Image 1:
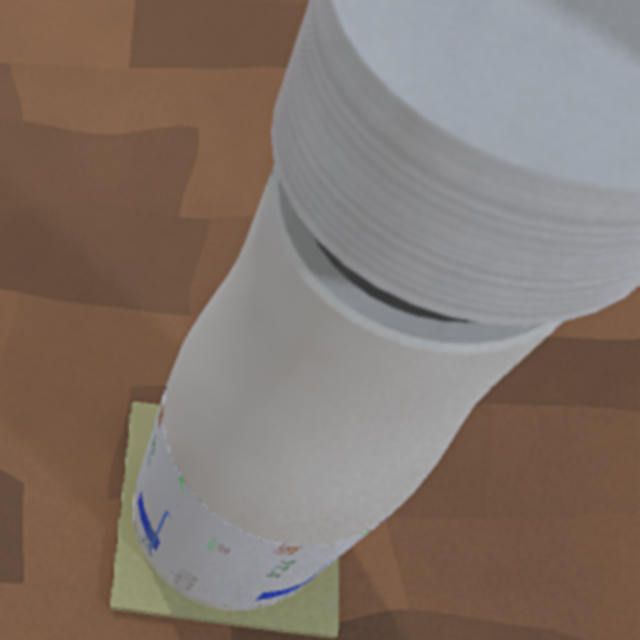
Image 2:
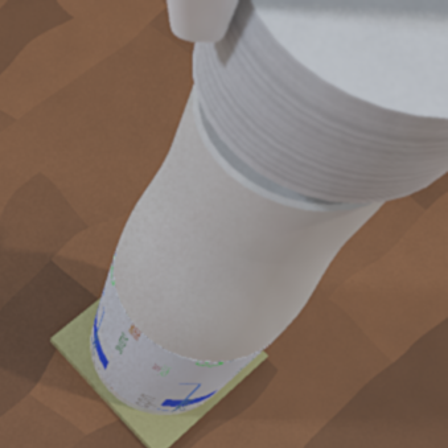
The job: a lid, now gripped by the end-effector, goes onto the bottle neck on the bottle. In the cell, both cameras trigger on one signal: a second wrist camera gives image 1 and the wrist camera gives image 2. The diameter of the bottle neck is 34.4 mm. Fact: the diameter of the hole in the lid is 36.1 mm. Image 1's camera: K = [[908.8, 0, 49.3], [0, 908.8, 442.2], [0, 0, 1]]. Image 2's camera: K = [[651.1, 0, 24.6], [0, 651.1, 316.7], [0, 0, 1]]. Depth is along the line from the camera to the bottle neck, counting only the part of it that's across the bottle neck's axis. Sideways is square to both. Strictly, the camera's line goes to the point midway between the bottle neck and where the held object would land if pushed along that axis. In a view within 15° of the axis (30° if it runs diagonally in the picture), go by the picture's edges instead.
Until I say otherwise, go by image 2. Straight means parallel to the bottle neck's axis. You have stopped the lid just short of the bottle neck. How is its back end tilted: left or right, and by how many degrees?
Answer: Right, 3.0°

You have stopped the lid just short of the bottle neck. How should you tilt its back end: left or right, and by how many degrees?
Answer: Left, 3.0°

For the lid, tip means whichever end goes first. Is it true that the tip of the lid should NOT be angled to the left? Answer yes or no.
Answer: yes
